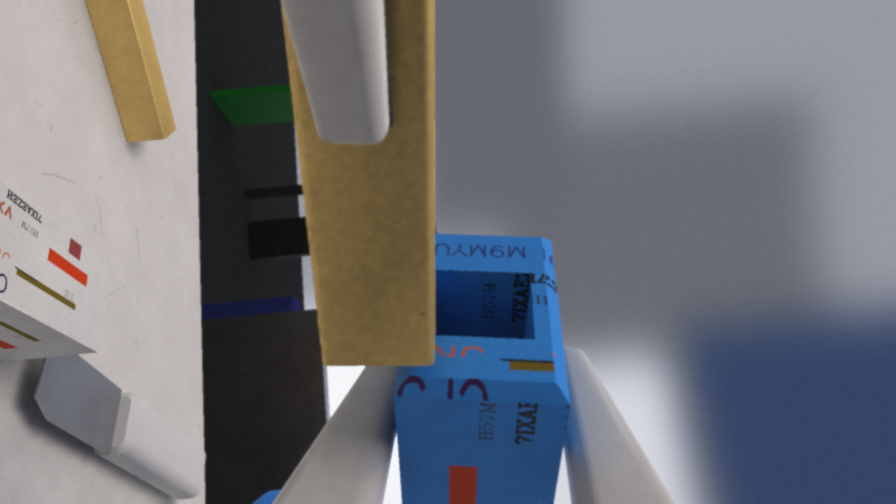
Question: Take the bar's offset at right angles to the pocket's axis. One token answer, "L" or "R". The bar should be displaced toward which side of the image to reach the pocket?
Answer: R
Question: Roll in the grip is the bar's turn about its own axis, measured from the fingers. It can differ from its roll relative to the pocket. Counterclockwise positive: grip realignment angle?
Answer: -4°
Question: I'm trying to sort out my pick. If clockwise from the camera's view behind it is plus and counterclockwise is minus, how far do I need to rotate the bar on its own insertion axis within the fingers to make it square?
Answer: 4°
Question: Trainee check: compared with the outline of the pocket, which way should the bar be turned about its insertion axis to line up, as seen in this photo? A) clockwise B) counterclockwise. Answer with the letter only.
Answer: A
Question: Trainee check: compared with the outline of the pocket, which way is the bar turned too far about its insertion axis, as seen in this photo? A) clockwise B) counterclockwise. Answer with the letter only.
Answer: B
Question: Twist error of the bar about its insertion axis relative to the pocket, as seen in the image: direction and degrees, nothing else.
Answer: counterclockwise 4°
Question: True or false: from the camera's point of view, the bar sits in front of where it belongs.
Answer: True
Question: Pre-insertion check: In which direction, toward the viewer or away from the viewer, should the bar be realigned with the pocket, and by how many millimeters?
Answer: Away from the viewer, 8 mm
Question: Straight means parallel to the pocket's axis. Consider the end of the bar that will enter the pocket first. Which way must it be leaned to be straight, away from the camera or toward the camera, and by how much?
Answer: Away from the camera, 6°
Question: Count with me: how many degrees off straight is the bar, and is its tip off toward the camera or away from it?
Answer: 6 degrees, toward the camera.
